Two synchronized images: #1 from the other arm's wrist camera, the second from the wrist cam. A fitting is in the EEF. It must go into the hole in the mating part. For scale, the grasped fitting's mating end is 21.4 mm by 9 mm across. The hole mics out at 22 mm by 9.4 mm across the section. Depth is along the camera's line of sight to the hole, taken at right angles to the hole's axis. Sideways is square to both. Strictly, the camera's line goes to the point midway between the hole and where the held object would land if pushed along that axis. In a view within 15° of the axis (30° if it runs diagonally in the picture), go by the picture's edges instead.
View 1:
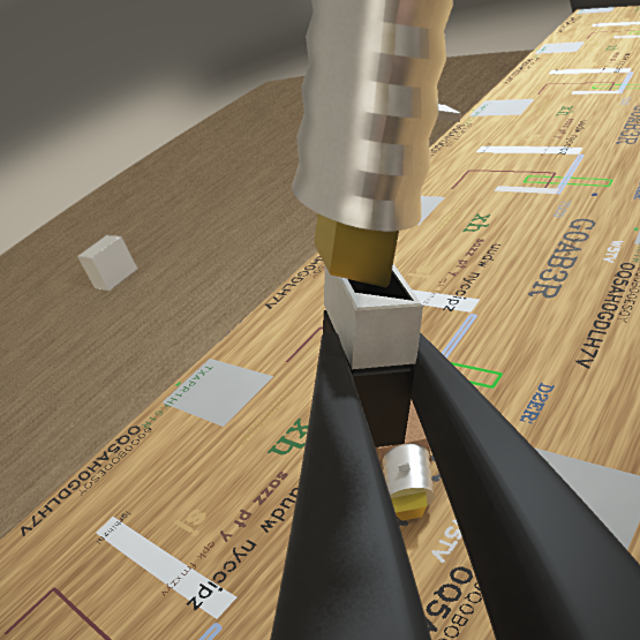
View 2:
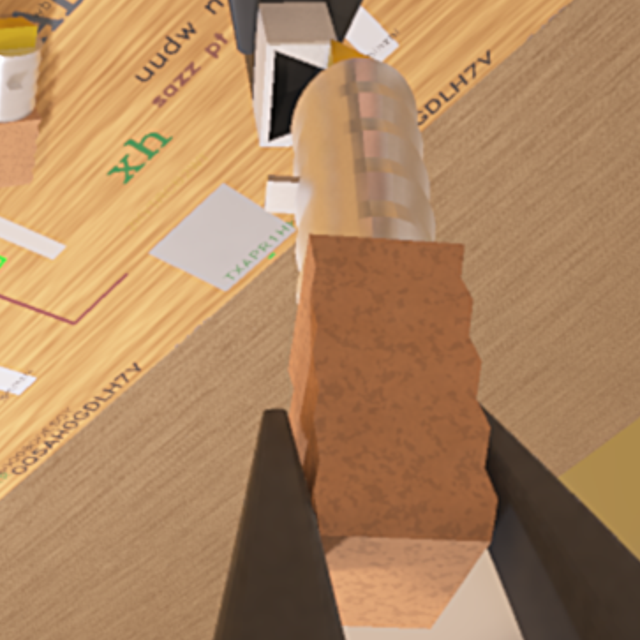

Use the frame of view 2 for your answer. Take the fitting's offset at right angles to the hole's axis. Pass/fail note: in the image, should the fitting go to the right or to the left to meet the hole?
To the left
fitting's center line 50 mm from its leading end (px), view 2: x=370, y=313
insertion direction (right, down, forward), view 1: [0.06, 0.86, 0.50]
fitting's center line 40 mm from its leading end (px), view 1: x=376, y=27
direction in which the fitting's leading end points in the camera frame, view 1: [-0.05, 0.87, 0.49]
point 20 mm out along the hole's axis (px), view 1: x=375, y=175
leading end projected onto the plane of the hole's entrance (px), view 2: x=342, y=58
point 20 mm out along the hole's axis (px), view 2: x=313, y=172
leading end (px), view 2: x=349, y=85
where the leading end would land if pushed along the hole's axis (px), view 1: x=344, y=299
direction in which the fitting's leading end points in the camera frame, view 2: [0.10, -0.85, 0.51]
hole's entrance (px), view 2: x=297, y=97
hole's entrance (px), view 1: x=370, y=275
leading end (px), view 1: x=346, y=261

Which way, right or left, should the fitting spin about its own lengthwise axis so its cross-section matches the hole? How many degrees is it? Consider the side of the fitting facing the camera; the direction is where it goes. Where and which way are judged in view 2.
0°

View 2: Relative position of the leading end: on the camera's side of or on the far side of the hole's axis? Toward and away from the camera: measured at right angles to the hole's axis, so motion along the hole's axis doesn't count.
camera's side

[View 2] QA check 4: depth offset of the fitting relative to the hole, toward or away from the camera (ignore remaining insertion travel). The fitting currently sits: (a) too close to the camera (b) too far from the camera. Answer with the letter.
a
